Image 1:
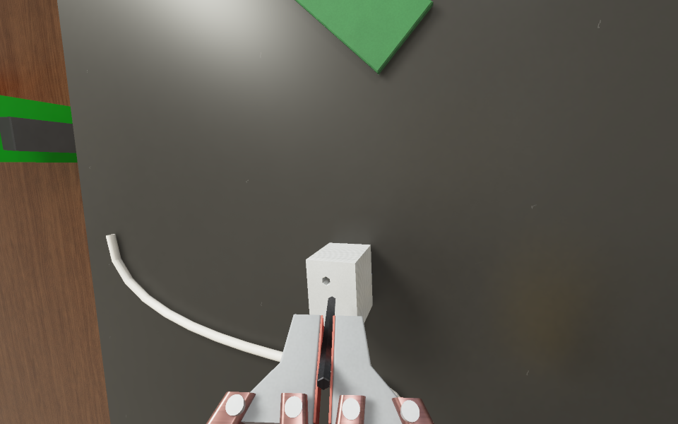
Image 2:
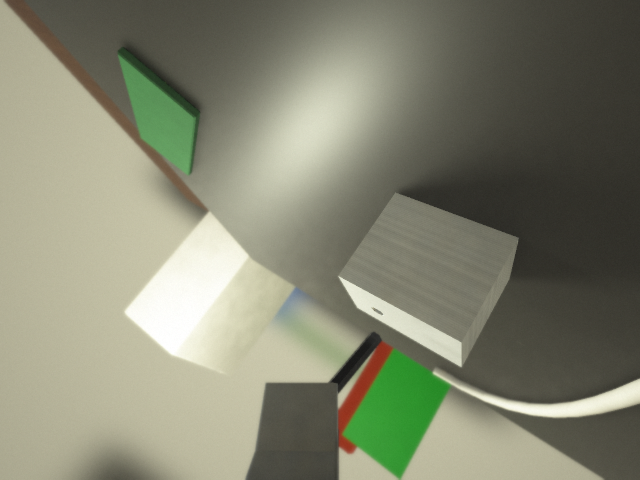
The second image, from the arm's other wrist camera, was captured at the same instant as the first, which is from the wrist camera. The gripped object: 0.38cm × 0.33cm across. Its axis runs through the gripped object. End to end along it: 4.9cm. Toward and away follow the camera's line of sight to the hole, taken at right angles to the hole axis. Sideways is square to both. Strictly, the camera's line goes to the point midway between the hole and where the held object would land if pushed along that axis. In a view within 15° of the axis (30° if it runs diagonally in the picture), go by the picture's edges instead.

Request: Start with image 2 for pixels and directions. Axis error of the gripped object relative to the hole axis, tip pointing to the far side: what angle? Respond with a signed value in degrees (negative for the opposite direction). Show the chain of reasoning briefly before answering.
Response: If it were straight, the gripped object would be seen about 81° from end-on
It's seen about 64° from end-on
Its rear end leans 81 - 64 = 17° to the near side, so its tip points to the far side
=> 17
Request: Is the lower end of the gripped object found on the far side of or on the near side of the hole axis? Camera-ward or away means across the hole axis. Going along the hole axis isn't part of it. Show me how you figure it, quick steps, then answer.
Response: Image 2: tip at (376, 336), hole at (377, 311)
Image 1: tip at (331, 300), hole at (326, 281)
Let g be the gap along the axis, d the offset away from image 2's camera, and s the offset to the right in image 2
s ≈ 3.3 mm
In image 2 it looks 5.7 mm out along the axis: 0.98 g + 0.21 d = 5.7
In image 1 it looks 7.6 mm across the axis (right is positive): -0.9 d + 0.43 s = 7.6
Solving: g = 7.3 mm, d = -6.9 mm
=> Near side
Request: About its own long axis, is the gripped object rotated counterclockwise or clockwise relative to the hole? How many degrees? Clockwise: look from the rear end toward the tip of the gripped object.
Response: Unclear from this view: probably between 24° clockwise and 6° counterclockwise. I'd look again from closer, or from another side.
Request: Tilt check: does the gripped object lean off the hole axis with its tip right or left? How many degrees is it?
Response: 7° right
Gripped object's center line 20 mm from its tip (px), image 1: (329, 324)
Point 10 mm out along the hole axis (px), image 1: (317, 290)
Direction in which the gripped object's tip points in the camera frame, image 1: [0.02, -0.12, 0.99]
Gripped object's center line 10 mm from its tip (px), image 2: (354, 363)
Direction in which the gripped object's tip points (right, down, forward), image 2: [0.65, -0.57, 0.50]
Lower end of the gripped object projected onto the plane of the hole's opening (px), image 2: (390, 313)
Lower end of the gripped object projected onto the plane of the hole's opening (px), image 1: (337, 292)
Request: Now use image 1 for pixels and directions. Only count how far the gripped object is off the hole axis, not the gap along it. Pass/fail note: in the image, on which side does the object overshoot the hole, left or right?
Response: Right
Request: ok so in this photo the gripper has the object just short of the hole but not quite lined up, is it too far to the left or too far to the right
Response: too far to the right
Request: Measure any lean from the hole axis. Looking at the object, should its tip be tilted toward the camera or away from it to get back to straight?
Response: toward
